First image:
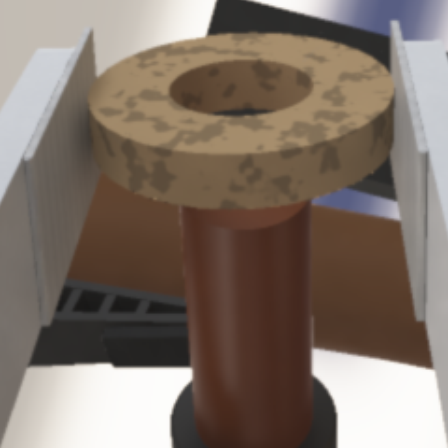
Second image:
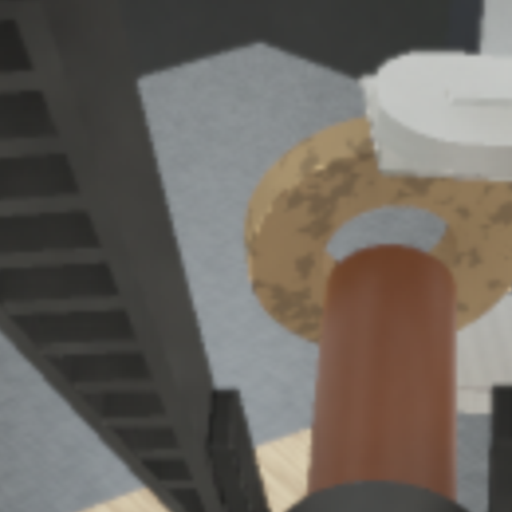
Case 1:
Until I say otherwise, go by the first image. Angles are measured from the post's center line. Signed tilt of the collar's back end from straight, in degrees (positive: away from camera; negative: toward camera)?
+10.3°
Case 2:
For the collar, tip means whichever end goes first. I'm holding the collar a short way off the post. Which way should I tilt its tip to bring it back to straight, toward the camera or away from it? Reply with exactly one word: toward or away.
away
